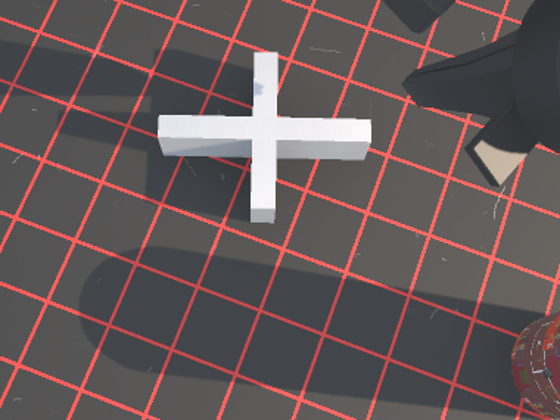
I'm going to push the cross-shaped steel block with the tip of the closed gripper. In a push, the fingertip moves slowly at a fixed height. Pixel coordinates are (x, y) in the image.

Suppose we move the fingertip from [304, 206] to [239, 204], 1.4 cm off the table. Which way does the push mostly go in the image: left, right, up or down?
left

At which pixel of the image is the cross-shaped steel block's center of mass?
[264, 137]

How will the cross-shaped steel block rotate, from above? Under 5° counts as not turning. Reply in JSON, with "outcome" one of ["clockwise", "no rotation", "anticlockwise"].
{"outcome": "clockwise"}
